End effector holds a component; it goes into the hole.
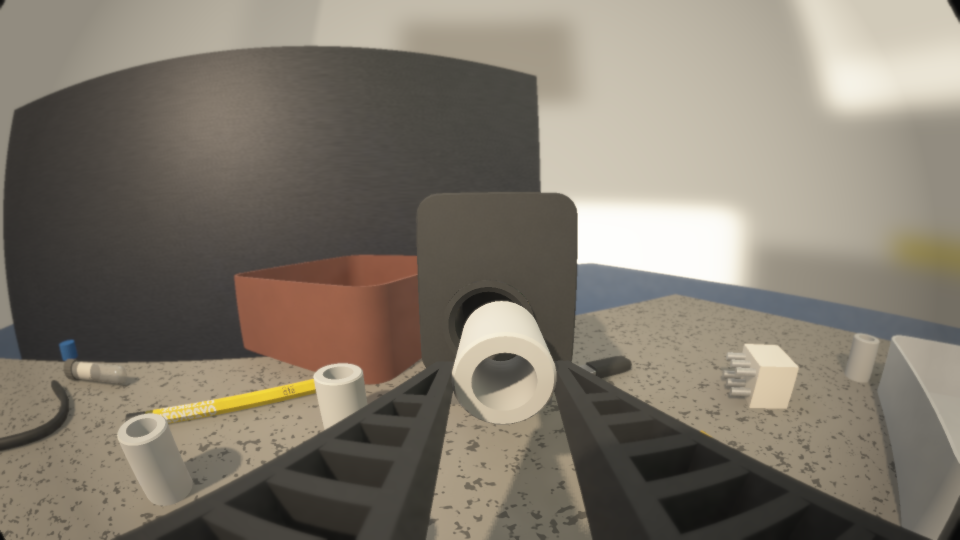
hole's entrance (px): (488, 326)
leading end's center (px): (501, 339)
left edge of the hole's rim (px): (454, 323)
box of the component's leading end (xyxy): [462, 301, 539, 373]
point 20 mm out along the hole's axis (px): (485, 347)
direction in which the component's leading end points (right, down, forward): [0.04, -0.14, 0.99]
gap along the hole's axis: 14.4 mm
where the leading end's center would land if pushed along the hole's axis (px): (501, 325)
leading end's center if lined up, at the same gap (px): (486, 340)
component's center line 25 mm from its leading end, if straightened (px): (500, 375)
